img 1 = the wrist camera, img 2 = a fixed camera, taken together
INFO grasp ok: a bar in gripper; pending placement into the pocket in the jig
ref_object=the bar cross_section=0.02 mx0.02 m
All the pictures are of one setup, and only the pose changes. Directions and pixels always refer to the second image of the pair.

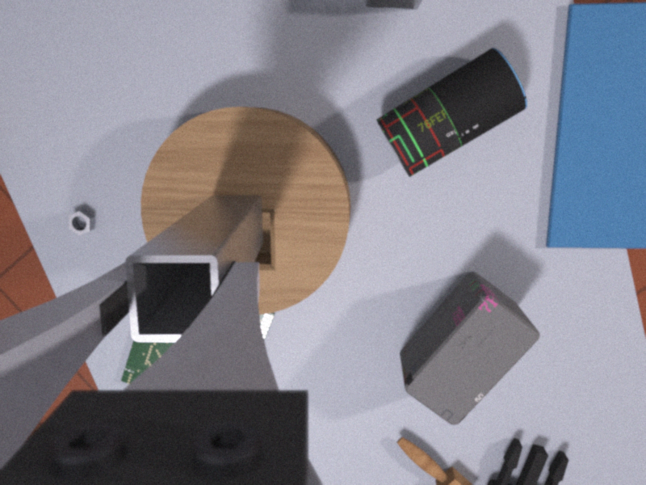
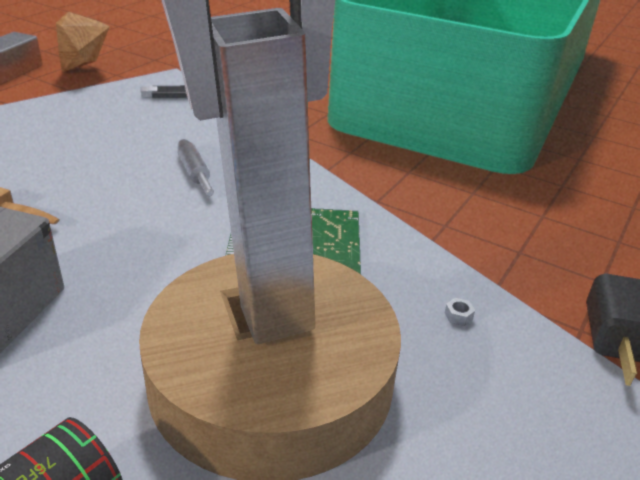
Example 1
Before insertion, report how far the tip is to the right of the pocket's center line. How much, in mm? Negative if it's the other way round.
4
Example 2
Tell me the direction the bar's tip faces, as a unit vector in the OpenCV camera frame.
[0.02, 0.79, 0.62]

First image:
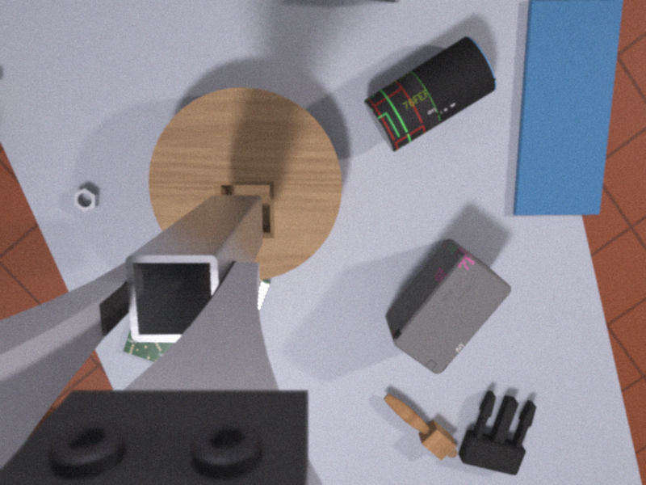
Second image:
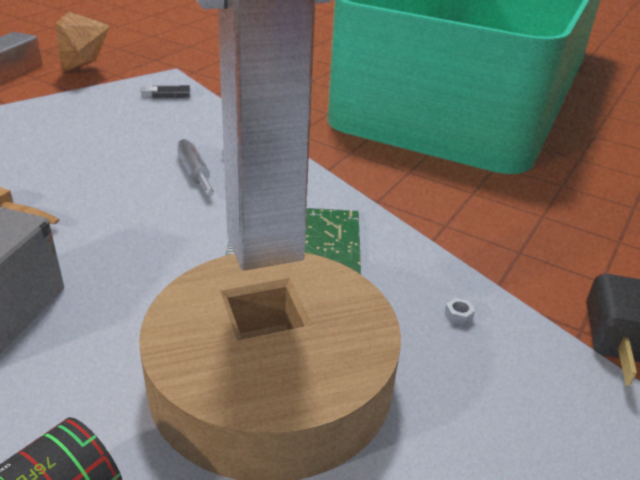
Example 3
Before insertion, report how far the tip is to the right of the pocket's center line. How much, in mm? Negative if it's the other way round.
0
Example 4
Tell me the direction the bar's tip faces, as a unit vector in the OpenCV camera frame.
[-0.05, 0.81, 0.58]
